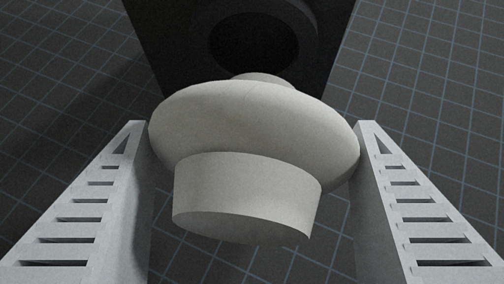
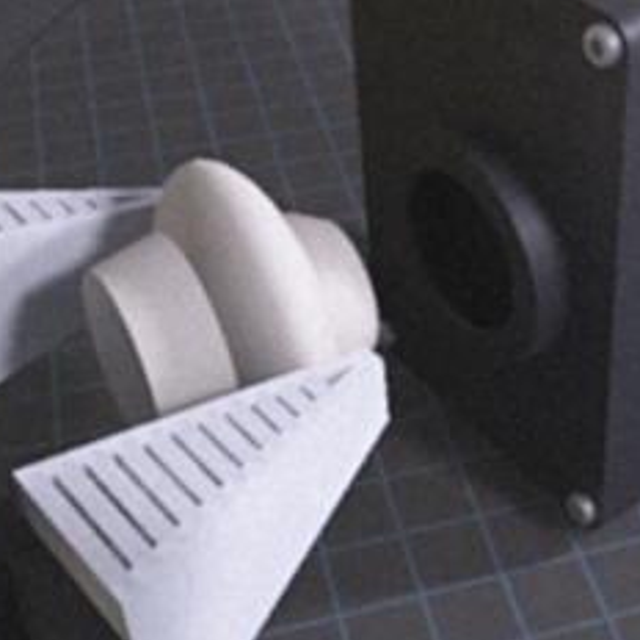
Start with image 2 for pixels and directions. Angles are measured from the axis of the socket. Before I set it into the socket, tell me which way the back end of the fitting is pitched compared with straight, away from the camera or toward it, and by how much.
Away from the camera by 3°

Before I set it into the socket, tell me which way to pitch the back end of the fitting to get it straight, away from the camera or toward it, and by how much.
Toward the camera by 3°

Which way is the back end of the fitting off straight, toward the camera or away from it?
Away from the camera, by 3°.

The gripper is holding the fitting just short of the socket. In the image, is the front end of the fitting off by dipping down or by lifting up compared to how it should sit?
down

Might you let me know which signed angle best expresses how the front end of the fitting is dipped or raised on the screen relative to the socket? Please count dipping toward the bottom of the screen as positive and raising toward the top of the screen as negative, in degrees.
+4°

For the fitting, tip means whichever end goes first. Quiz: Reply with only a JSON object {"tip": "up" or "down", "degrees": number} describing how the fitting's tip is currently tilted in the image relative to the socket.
{"tip": "down", "degrees": 4}

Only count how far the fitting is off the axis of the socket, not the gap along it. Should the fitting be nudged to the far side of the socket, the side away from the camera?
Yes

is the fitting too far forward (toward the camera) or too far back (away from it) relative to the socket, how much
too far forward, 7.9 mm

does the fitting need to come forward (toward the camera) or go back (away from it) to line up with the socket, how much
back, 7.9 mm

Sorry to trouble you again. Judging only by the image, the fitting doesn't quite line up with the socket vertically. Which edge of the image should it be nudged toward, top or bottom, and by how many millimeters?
Bottom, 3.2 mm

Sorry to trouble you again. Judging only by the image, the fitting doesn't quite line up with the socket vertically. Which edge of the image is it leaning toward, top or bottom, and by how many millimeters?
Top, 3.2 mm
